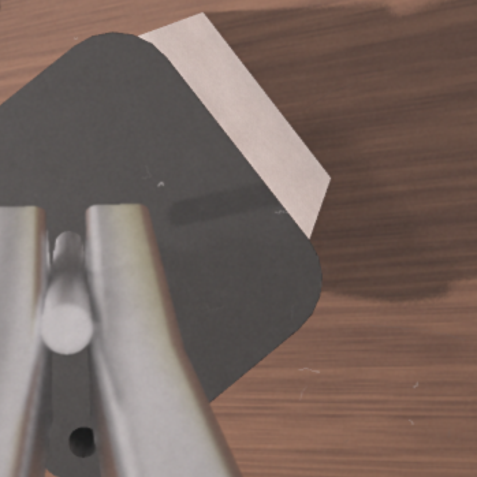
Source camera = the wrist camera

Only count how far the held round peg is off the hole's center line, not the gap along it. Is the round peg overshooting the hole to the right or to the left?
left
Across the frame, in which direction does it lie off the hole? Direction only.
left
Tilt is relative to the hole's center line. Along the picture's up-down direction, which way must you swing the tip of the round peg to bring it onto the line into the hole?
Downward
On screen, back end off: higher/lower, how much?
Lower, 5°
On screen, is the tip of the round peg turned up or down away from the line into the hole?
up
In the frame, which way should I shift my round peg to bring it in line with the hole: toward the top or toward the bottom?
bottom
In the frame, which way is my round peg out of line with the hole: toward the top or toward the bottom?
top
